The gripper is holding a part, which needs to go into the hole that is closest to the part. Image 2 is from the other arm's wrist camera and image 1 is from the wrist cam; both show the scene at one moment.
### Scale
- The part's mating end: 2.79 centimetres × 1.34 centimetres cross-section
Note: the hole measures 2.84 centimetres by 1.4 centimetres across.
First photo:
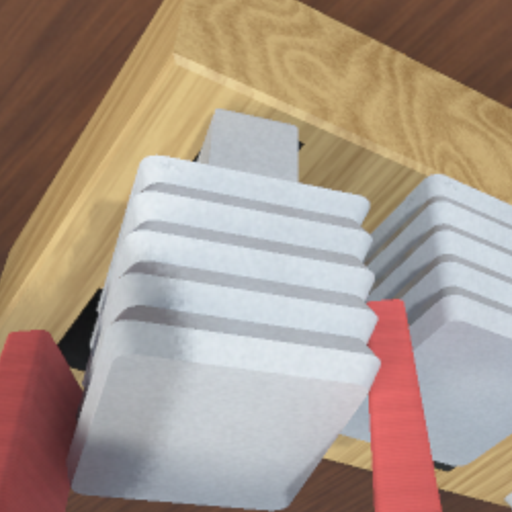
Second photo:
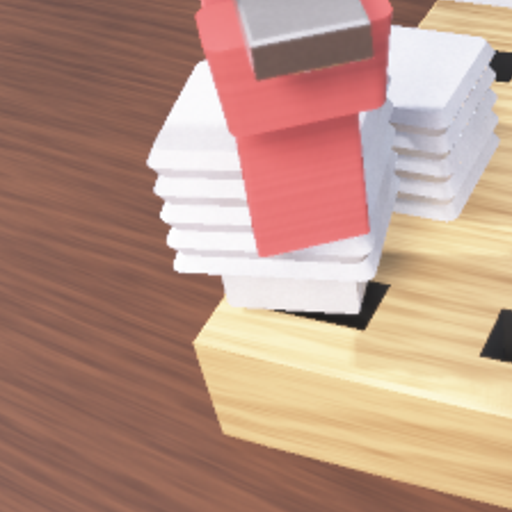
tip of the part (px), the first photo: (235, 170)
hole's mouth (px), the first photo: (226, 179)
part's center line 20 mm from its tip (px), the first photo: (226, 269)
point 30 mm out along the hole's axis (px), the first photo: (208, 332)
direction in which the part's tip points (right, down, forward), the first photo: [-0.07, -0.67, 0.74]
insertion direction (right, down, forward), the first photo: [-0.06, -0.64, 0.76]
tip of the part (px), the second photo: (300, 289)
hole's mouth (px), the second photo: (315, 294)
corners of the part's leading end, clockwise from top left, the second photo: (248, 266), (368, 272), (357, 314), (232, 306)
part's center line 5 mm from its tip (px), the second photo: (297, 271)
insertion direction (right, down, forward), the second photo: [0.04, 0.69, 0.72]
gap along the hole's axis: 1 mm
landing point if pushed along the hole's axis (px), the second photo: (301, 291)
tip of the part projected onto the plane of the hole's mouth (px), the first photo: (235, 167)
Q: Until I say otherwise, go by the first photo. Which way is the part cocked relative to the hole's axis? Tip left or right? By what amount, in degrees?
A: 1 degree left
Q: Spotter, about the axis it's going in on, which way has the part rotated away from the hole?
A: Counterclockwise
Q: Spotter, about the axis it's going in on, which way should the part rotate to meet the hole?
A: Clockwise
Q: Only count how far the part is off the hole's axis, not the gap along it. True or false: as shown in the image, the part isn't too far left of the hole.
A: True
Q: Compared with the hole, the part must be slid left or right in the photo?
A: Left
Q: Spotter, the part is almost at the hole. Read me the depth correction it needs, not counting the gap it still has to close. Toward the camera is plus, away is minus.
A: -3 mm
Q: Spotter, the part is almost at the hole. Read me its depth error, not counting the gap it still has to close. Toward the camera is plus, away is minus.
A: +3 mm
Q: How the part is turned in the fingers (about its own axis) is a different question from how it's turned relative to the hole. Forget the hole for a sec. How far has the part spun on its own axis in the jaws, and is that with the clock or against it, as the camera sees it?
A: 24 degrees with the clock
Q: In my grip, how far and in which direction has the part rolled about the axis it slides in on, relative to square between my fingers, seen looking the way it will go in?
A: 24° clockwise
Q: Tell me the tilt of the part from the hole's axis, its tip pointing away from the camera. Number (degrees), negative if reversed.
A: -2
